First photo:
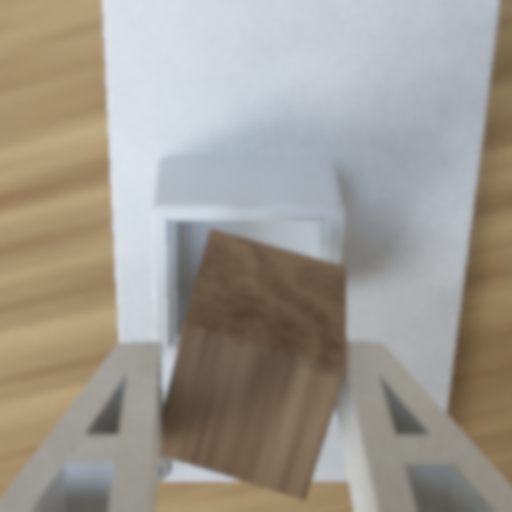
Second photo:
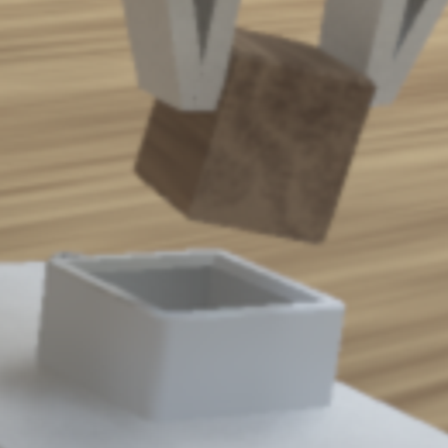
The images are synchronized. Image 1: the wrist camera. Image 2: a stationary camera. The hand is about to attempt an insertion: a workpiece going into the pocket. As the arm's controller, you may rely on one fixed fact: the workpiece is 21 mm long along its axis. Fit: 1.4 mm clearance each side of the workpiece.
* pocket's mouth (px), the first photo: (247, 285)
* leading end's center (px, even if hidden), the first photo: (261, 301)
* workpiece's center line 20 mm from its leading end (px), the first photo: (245, 413)
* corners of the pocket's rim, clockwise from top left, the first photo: (174, 226), (321, 226), (315, 341), (176, 341)
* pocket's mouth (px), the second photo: (193, 281)
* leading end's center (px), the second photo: (225, 210)
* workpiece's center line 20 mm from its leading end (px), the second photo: (276, 52)
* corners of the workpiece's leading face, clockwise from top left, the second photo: (137, 177), (259, 201), (315, 244), (188, 220)
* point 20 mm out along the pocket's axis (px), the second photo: (212, 124)
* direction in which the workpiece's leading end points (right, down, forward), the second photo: [-0.25, 0.92, 0.32]
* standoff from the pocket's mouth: 10.8 mm
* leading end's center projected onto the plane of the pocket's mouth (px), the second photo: (214, 296)
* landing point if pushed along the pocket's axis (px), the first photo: (257, 248)

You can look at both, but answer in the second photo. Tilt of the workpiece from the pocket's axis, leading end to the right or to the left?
left

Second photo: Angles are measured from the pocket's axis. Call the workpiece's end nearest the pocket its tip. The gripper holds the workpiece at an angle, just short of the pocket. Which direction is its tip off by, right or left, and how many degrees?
Left, 10 degrees

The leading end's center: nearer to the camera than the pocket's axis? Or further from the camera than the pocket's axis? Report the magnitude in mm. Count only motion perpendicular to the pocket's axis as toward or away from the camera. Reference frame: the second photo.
nearer, 6.1 mm

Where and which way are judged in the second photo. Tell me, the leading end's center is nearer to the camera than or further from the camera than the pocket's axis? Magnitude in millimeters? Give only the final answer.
nearer, 6.1 mm

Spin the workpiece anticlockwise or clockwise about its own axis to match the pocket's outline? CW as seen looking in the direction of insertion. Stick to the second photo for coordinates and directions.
anticlockwise

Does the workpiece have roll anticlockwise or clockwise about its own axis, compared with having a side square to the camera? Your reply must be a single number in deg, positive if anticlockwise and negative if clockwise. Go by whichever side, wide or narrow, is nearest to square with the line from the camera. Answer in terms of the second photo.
27

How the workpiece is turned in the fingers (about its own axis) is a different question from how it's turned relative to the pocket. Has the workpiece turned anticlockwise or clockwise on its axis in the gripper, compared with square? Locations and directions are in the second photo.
clockwise
